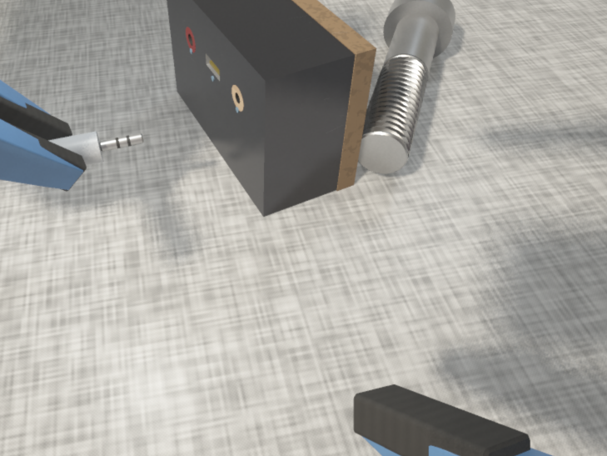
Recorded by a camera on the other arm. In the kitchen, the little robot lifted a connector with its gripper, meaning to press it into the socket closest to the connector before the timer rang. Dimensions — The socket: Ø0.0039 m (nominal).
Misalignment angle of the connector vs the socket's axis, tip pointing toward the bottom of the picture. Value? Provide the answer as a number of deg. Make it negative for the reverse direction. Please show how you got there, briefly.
Tip at [143, 138]
20 mm back along its center line: [81, 150]
If it were straight, that would be at [82, 156]
The difference has a component of 6.0 px toward the top of the picture
At about 3.19 px/mm, that's 6.0 / 3.19 = 1.9 mm
Its back end leans asin(1.9 / 20) = 5° that way, so its tip points toward the bottom of the picture
=> +5
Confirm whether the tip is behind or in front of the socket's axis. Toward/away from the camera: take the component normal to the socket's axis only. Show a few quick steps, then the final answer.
Tip at [143, 138], socket at [237, 98]
Gap along the axis ≈ 34.0 mm
Pushed straight in, it lands at [237, 109]
Its miss has a component of 2.8 px away from the viewer
Scale that way ≈ 0.98 px/mm
Offset = 2.8 / 0.98 = 2.9 mm
=> Behind
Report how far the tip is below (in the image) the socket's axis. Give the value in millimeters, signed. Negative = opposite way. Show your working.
Tip at [143, 138], socket at [237, 98]
Gap along the axis ≈ 34.0 mm
Pushed straight in, it lands at [237, 109]
Its miss has a component of 10.8 px toward the bottom of the picture
Scale that way ≈ 2.99 px/mm
Offset = 10.8 / 2.99 = 3.6 mm
=> +3.6
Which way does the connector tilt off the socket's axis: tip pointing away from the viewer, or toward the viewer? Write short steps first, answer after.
If it were straight, the connector would be seen about 80° from end-on
It's seen about 89° from end-on
Its back end leans 89 - 80 = 9° away from the viewer, so its tip points toward the viewer
=> Toward
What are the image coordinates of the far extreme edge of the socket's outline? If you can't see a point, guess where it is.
[235, 98]
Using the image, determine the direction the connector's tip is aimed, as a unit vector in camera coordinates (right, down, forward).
[0.97, -0.21, 0.15]
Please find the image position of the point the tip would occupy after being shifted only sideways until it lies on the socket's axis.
[141, 126]
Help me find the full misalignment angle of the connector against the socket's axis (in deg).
11
